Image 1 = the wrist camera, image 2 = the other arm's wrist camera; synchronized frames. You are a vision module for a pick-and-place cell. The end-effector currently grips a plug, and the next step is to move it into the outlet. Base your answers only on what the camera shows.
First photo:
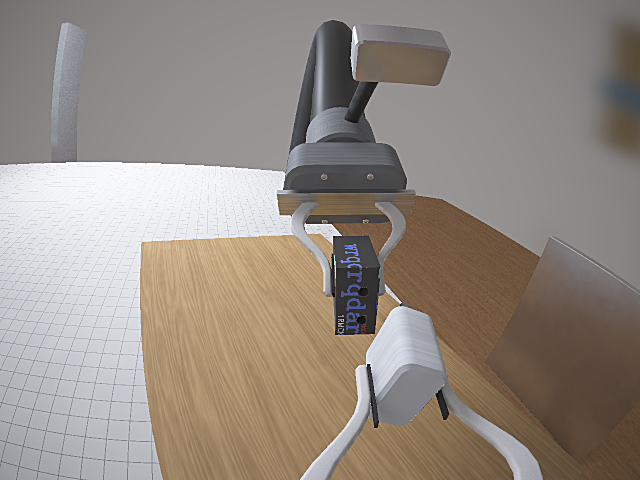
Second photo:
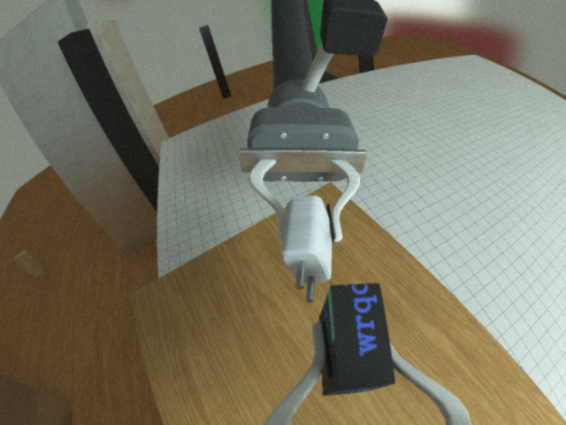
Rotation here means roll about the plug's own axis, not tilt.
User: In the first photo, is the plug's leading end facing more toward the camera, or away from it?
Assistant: Away
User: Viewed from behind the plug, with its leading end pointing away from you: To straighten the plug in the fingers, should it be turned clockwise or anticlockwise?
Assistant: Anticlockwise
